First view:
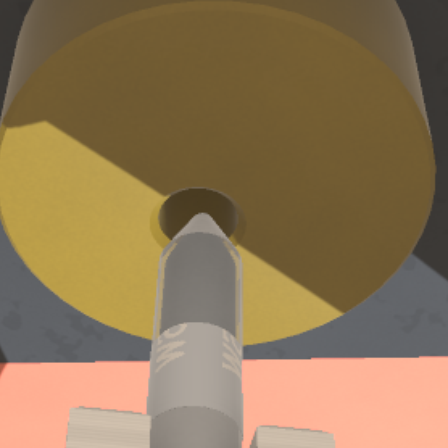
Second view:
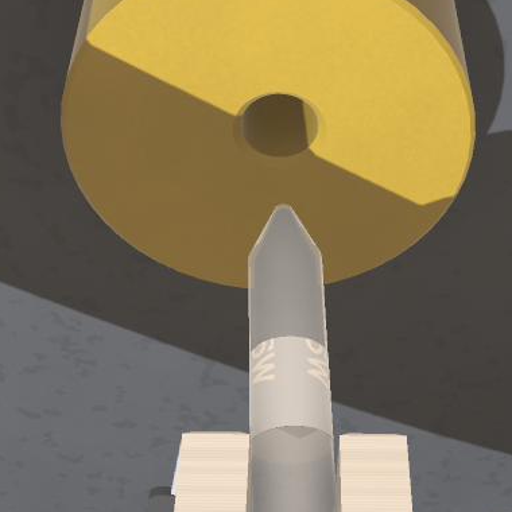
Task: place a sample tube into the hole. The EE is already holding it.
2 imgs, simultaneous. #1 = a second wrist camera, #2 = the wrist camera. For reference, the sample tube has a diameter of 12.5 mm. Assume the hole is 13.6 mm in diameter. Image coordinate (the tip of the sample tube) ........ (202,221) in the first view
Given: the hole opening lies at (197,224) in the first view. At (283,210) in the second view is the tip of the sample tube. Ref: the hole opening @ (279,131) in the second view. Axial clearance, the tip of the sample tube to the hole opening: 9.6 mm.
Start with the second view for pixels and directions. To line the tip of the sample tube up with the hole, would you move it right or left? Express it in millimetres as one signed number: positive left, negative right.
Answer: 0.7
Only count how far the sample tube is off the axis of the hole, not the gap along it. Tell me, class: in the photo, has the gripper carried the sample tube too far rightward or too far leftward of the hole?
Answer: It has carried it too far rightward.
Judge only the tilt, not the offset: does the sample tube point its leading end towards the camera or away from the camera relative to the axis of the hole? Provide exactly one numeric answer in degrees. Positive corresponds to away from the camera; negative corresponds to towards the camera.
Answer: -5
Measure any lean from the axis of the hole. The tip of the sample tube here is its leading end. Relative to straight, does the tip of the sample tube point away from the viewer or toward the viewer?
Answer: toward
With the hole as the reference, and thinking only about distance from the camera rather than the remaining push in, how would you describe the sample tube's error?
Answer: Further from the camera than the target
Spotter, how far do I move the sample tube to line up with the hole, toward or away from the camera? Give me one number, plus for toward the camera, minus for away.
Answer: +9.3 mm
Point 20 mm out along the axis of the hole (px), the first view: (196,309)
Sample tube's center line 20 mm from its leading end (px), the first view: (199,303)
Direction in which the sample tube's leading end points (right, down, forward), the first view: [0.02, -0.69, 0.72]
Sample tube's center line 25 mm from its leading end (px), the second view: (287,326)
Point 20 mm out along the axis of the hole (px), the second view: (279,211)
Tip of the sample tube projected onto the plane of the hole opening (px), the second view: (283,173)
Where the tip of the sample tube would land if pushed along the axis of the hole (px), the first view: (203,181)
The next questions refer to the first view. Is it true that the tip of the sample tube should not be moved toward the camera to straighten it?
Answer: No
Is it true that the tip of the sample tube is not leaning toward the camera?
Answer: Yes
